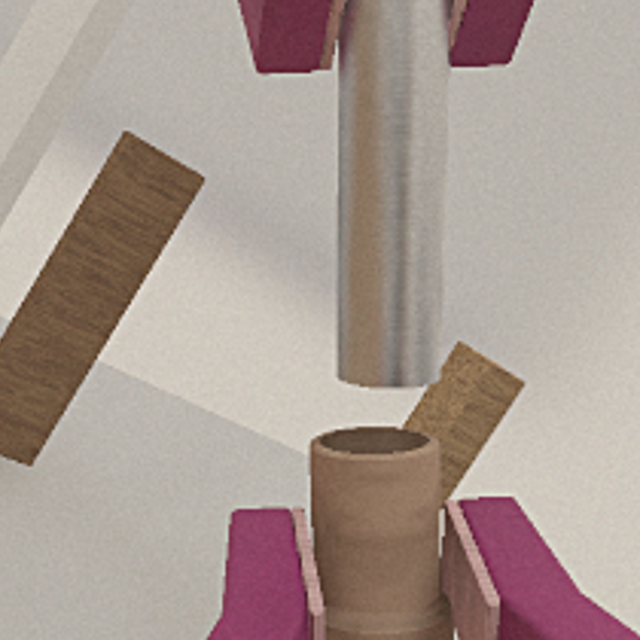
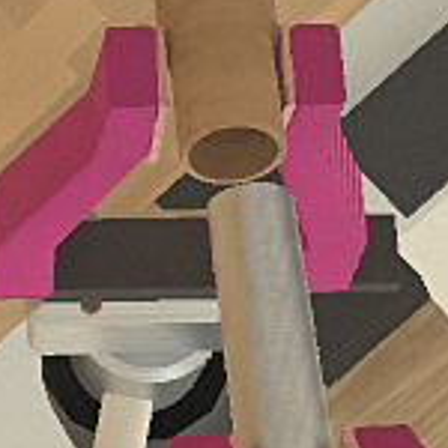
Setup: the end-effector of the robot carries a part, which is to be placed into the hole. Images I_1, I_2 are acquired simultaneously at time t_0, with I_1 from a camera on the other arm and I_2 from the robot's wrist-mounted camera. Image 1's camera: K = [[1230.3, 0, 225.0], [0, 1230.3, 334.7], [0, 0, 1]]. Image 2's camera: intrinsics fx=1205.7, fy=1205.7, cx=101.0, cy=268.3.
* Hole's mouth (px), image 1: (373,440)
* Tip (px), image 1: (388,375)
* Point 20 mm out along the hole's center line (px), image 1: (370,278)
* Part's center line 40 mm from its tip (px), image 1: (393,35)
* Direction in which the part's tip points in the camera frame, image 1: [0.01, 0.98, 0.22]
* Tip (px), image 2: (250,204)
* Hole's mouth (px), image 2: (233,154)
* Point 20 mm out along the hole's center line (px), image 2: (247,272)
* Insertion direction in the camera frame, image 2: [-0.05, -0.86, 0.51]
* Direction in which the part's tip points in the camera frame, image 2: [-0.07, -0.89, 0.45]
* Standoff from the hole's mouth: 8.2 mm
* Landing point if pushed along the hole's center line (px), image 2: (244,158)
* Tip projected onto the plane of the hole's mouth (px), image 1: (389,441)
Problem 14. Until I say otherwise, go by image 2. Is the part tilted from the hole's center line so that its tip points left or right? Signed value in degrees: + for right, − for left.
-1
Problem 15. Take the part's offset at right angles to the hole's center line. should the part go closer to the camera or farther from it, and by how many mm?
closer to the camera, 1.3 mm
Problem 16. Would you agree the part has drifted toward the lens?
No
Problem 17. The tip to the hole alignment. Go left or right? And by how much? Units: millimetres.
Left, 1.6 mm
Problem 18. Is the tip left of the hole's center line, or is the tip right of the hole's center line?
Right
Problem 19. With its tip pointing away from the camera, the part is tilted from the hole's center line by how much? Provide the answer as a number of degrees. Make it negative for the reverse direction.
-4
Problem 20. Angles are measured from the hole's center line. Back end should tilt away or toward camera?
toward
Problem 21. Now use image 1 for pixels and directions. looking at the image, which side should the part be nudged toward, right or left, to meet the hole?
left
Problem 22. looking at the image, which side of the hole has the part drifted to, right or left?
right
